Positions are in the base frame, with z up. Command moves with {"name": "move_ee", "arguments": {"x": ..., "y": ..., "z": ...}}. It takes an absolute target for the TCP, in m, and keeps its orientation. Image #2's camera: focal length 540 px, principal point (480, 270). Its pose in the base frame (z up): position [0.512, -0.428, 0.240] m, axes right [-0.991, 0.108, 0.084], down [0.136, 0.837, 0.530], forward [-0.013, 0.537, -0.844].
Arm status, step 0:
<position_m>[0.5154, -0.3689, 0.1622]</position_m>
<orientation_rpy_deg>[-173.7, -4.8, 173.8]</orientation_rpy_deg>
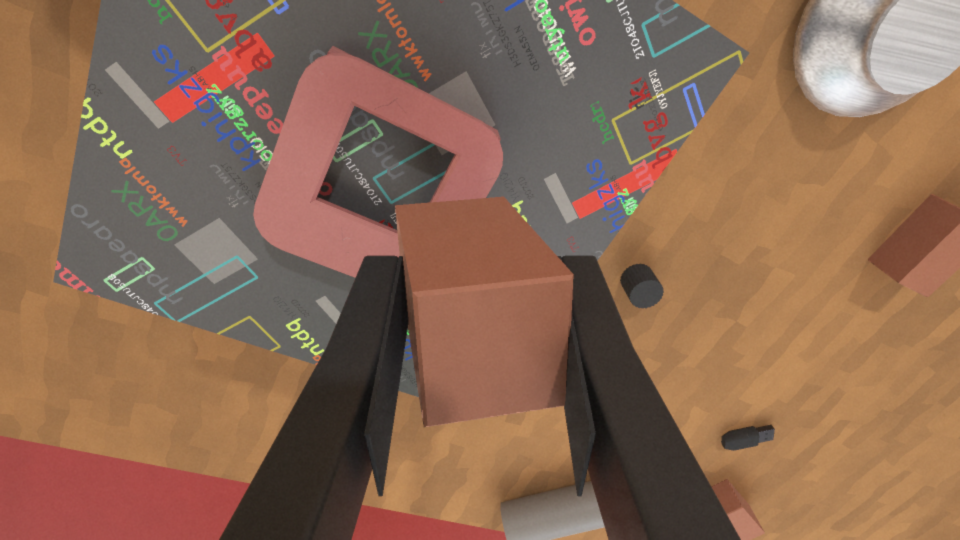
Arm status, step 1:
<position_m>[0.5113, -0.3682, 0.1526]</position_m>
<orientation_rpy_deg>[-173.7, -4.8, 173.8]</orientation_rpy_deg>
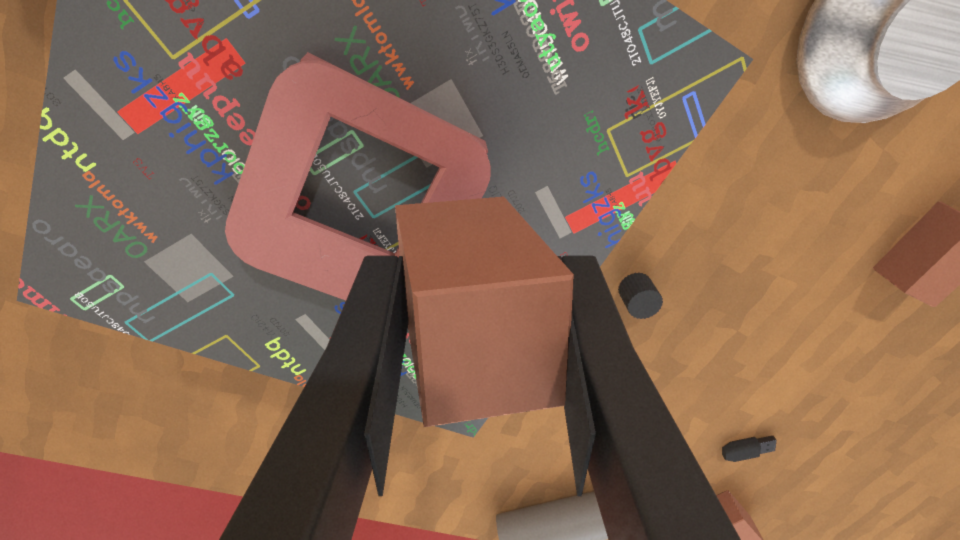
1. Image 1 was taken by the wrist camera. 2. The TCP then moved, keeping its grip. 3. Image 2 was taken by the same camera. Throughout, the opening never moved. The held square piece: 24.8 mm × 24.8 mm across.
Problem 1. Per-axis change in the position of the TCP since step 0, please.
[-0.0041, 0.0007, -0.0096]
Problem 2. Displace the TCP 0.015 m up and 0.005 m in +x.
{"name": "move_ee", "arguments": {"x": 0.5163, "y": -0.3682, "z": 0.1676}}
